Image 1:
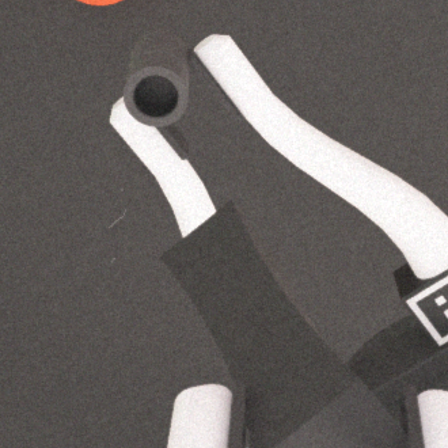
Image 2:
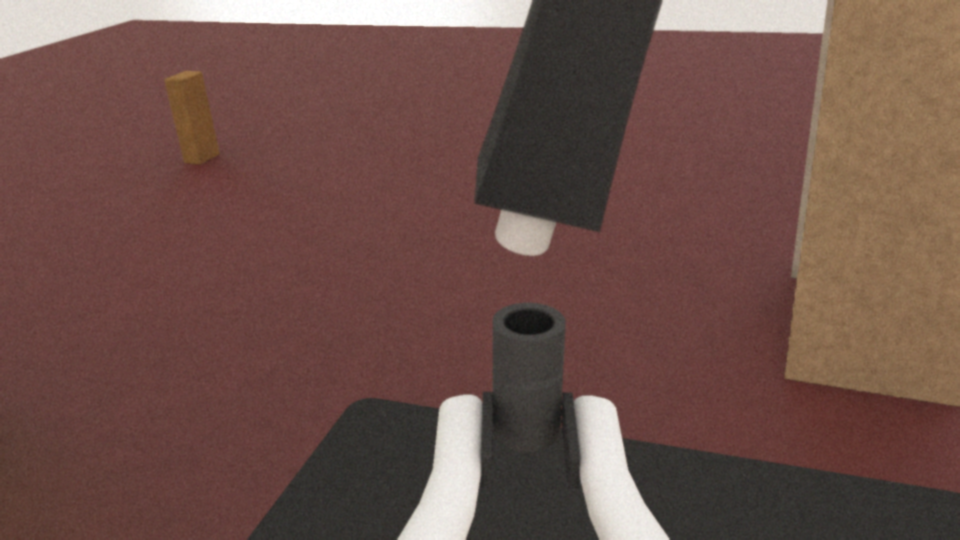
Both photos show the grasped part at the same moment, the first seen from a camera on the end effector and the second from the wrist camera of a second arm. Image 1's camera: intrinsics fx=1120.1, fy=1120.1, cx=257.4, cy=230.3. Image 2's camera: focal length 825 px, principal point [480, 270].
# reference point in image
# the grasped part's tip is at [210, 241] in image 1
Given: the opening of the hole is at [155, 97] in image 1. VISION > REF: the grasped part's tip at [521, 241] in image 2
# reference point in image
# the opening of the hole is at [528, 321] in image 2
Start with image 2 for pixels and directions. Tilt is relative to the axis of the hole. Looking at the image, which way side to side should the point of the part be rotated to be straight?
Right
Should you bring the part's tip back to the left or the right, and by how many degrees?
The right, 14°
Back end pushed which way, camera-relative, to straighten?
Away from the camera.
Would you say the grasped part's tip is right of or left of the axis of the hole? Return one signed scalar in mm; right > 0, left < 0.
-1.4
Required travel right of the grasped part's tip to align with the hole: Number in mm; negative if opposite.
1.4
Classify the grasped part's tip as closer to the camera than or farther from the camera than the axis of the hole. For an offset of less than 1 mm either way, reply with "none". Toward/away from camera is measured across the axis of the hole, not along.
Closer
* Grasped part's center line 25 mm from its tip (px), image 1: [243, 296]
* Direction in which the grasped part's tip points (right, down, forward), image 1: [-0.26, -0.35, 0.90]
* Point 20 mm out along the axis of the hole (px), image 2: [531, 216]
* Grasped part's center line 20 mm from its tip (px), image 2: [562, 104]
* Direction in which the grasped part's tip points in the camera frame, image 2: [-0.23, 0.83, 0.50]
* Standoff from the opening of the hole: 25.9 mm
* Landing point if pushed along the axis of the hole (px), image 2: [518, 395]
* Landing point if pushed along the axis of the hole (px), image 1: [210, 182]
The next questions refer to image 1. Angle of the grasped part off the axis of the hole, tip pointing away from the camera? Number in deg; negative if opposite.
7
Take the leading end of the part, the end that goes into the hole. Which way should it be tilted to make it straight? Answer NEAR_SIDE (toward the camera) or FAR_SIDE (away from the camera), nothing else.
NEAR_SIDE
